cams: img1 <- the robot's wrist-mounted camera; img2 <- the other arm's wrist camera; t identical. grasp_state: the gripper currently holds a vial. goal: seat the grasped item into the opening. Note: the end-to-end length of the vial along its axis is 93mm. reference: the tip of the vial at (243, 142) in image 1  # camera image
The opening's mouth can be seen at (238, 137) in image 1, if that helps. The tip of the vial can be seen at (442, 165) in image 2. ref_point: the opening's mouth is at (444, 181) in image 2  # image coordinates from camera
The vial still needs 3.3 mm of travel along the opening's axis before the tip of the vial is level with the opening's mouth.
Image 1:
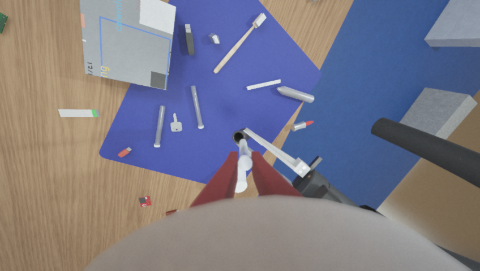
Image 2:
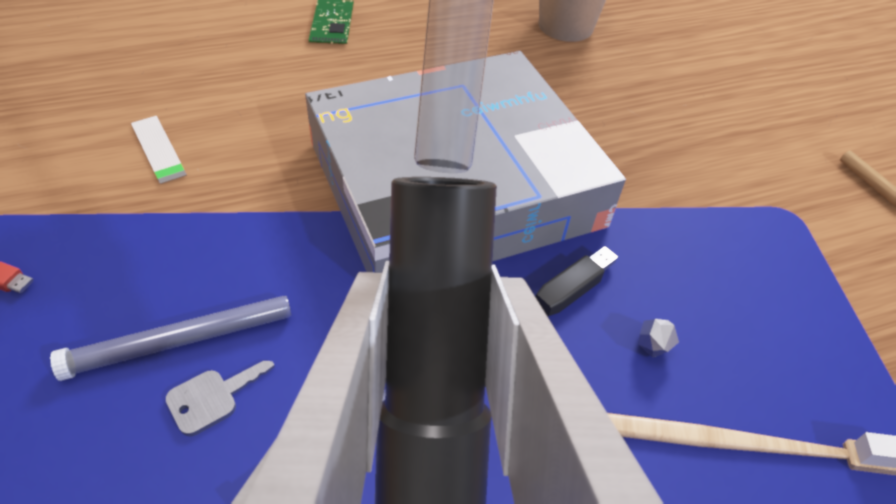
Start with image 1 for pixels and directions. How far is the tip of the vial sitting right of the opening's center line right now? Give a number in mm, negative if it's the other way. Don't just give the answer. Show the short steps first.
Tip at (243, 142), opening at (238, 137)
Gap along the axis ≈ 3.3 mm
Pushed straight in, it lands at (243, 141)
Its miss has a component of 4.9 px right
Scale that way ≈ 0.7 px/mm
Offset = 4.9 / 0.7 = 7.0 mm
=> 7.0

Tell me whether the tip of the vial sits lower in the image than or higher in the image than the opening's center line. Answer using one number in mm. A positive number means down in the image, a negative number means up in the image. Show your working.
Tip at (243, 142), opening at (238, 137)
Gap along the axis ≈ 3.3 mm
Pushed straight in, it lands at (243, 141)
Its miss has a component of 4.5 px down in the image
Scale that way ≈ 0.71 px/mm
Offset = 4.5 / 0.71 = 6.3 mm
=> 6.3

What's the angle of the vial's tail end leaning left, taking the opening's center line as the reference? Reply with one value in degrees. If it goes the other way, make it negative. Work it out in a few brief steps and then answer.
Tip at (243, 142)
50 mm back along its center line: (243, 150)
If it were straight, that would be at (235, 147)
The difference has a component of 8.6 px right
At about 0.91 px/mm, that's 8.6 / 0.91 = 9.5 mm
Its tail end leans asin(9.5 / 50) = 11° that way, so its tip points left
=> -11

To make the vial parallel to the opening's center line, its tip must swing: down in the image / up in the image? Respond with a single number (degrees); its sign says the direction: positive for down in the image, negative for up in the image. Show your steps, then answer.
Tip at (243, 142)
50 mm back along its center line: (243, 150)
If it were straight, that would be at (235, 147)
The difference has a component of 3.1 px down in the image
At about 0.92 px/mm, that's 3.1 / 0.92 = 3.4 mm
Its tail end leans asin(3.4 / 50) = 4° that way, so its tip points up in the image
=> 4
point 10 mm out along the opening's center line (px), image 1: (237, 137)
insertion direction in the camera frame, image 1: [0.19, -0.08, 0.98]
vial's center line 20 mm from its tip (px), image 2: (456, 39)
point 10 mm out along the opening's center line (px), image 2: (446, 124)
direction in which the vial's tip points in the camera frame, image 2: [-0.11, 0.92, 0.37]
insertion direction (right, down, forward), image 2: [-0.04, 0.98, 0.19]
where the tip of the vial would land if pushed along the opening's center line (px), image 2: (441, 185)

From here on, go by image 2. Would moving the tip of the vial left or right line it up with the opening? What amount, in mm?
right, 0.4 mm
